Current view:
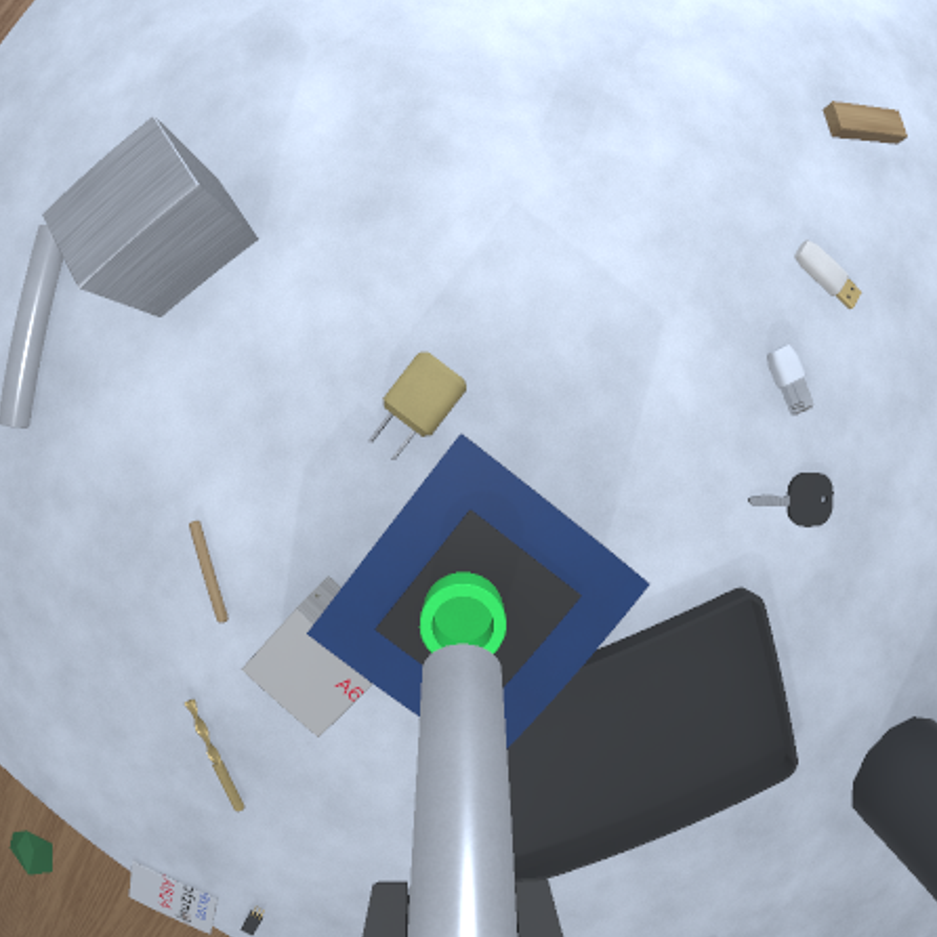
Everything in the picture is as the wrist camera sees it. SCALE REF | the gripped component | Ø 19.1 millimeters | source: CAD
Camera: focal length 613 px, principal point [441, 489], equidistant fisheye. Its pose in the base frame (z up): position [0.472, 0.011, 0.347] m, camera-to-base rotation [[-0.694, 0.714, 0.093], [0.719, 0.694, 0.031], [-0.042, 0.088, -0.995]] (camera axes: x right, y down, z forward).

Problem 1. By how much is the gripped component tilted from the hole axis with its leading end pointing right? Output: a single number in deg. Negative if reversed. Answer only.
-1

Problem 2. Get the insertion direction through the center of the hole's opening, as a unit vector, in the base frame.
[0.00, 0.00, -1.00]

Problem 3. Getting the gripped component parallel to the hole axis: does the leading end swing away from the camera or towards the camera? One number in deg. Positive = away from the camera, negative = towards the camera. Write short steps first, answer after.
If it were straight, the gripped component would be seen about 22° from end-on
It's seen about 47° from end-on
Its back end leans 47 - 22 = 25° away from the camera, so its leading end points towards the camera
So: 25

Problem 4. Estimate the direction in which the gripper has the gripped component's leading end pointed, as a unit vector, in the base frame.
[-0.30, -0.31, -0.90]

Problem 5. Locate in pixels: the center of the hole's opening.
[462, 626]

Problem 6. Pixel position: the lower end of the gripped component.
[461, 671]

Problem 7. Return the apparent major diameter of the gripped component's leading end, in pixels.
79 px

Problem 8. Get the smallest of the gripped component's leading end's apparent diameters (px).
52 px

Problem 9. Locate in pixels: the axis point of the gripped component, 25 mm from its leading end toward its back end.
[462, 755]

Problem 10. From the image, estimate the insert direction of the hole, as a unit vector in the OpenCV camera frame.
[0.04, -0.09, 1.00]

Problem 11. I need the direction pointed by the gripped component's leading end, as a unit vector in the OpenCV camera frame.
[0.02, -0.51, 0.86]

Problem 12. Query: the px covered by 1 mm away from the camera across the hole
3.0

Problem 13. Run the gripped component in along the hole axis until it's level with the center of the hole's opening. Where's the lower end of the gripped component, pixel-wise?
[463, 619]
